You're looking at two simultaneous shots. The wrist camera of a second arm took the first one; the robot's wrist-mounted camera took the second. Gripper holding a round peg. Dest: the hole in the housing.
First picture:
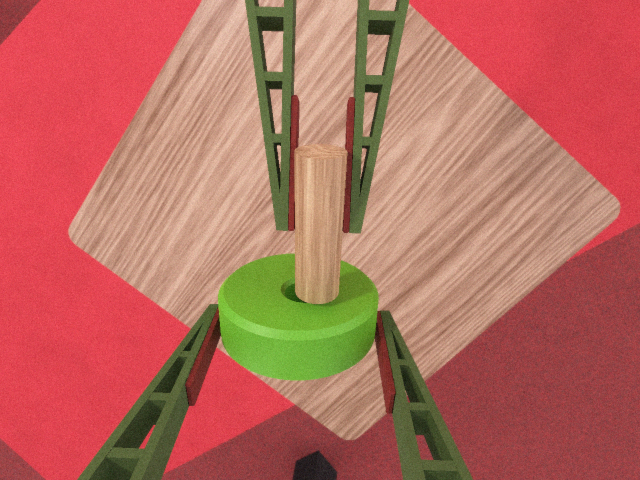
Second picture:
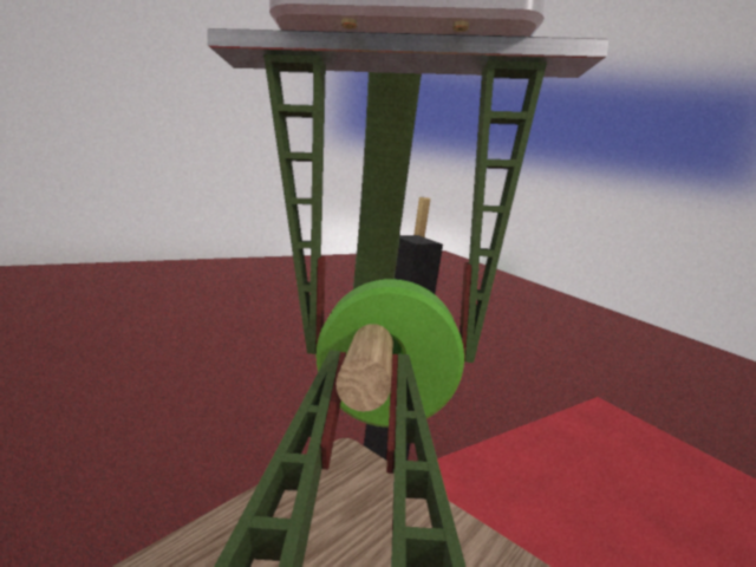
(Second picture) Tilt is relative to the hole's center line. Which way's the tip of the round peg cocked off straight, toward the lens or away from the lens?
Away
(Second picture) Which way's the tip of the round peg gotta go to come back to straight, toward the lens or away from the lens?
Toward
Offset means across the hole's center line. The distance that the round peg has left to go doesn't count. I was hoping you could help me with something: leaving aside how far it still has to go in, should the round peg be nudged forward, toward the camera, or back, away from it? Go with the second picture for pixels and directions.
back
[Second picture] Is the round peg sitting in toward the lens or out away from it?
in
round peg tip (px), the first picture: [317, 290]
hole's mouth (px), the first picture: [306, 288]
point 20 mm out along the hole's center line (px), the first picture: [307, 232]
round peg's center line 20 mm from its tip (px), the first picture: [318, 234]
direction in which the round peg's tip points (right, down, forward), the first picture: [-0.03, 0.87, 0.49]
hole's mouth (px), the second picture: [382, 355]
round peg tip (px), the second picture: [372, 343]
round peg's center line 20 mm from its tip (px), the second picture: [369, 359]
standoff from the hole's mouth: 2.6 mm
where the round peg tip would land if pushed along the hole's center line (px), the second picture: [373, 341]
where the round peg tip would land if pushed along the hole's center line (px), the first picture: [316, 297]
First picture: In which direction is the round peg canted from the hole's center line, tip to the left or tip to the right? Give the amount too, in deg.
0°
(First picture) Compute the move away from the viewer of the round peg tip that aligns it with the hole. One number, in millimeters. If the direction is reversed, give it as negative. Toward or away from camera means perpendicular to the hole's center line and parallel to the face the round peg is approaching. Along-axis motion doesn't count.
5.2
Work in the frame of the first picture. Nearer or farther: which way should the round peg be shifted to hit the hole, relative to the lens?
Farther
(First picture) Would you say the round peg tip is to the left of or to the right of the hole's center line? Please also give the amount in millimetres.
3.4 mm right
